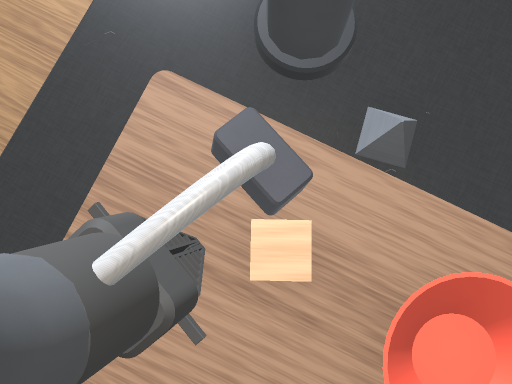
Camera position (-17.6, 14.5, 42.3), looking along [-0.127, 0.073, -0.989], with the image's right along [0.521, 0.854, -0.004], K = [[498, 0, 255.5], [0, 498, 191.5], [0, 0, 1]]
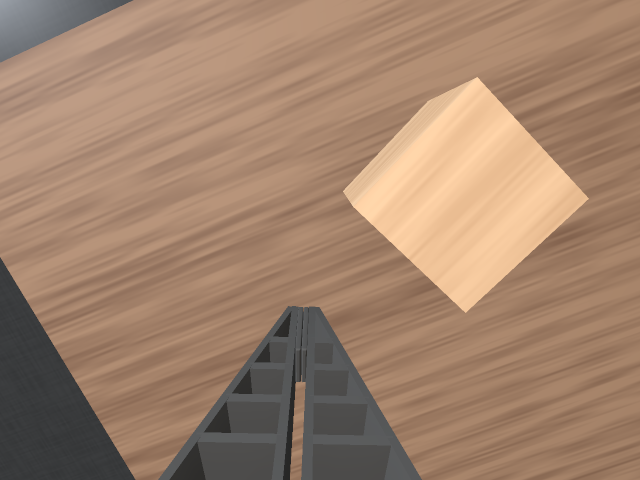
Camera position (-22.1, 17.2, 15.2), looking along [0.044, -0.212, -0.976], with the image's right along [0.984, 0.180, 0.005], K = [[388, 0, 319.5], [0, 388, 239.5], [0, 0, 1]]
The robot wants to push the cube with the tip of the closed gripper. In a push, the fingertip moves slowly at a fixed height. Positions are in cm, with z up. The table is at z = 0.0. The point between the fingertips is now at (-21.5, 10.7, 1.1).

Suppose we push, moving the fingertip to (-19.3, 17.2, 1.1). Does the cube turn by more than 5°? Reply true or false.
true

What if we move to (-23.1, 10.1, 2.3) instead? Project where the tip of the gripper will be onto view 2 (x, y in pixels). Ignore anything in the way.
(255, 346)

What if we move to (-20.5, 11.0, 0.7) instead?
(328, 316)

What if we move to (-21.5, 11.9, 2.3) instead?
(308, 305)

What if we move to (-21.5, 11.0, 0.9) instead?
(304, 313)

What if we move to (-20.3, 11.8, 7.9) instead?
(352, 421)
